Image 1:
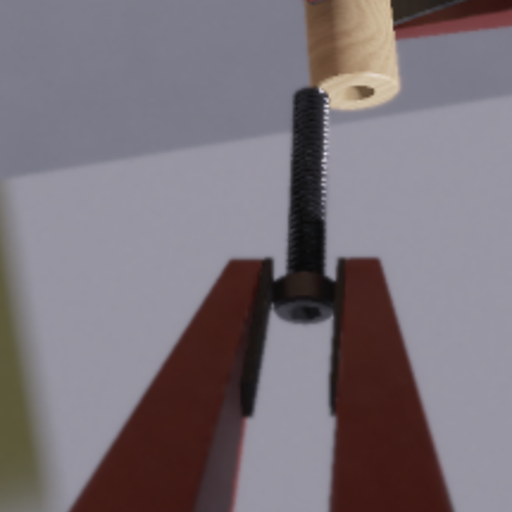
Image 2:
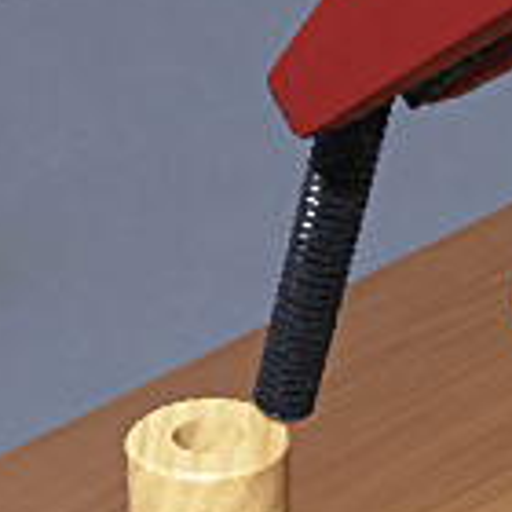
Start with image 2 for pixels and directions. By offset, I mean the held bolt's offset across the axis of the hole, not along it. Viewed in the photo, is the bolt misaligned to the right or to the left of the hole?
Right
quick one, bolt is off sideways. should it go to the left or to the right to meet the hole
to the left
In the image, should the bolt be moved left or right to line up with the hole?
Left
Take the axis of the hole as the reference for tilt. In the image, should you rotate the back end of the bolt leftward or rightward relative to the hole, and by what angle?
Leftward, 12°
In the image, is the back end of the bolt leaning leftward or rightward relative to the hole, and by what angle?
Rightward, 12°
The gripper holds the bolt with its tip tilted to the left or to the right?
The tip is tilted to the left.
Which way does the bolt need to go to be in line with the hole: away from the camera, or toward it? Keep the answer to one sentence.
It needs to go toward the camera.
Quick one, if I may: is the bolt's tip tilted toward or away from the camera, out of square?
Away
